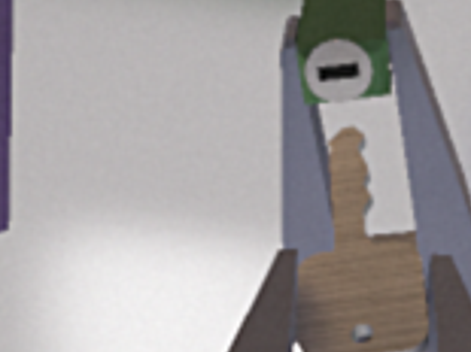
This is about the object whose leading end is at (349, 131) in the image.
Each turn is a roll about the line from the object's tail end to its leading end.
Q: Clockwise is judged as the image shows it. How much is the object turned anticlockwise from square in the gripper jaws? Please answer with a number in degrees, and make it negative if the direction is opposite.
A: +12
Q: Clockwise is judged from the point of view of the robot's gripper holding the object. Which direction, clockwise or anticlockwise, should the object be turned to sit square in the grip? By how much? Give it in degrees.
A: 12 degrees clockwise
